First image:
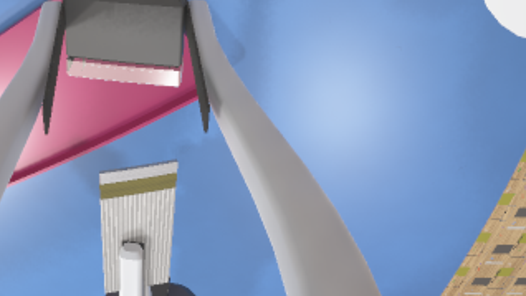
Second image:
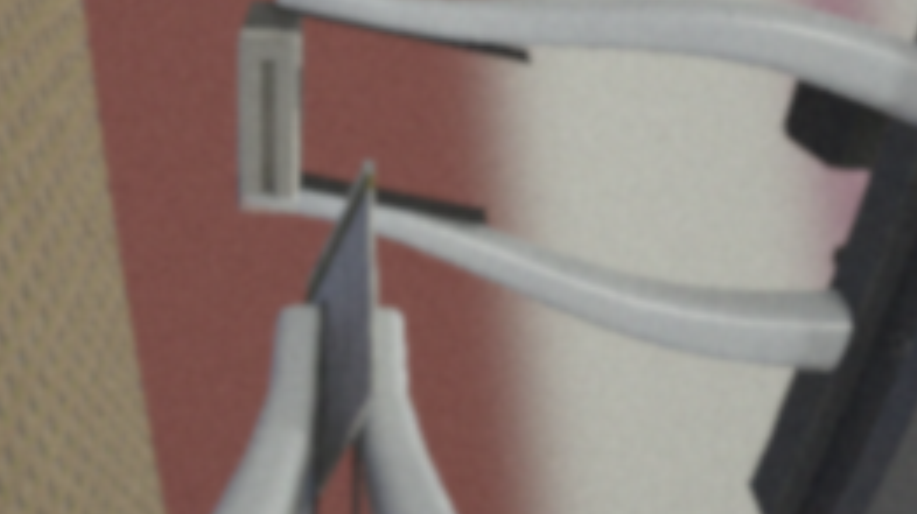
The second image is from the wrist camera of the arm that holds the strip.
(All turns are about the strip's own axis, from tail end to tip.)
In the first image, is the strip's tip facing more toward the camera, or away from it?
toward
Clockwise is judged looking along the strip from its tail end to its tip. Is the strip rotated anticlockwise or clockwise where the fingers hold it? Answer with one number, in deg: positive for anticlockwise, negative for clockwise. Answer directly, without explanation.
-23
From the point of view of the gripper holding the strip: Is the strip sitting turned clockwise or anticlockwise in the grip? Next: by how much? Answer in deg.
23° clockwise
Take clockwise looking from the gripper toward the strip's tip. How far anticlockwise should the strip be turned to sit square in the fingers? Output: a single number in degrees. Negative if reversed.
23
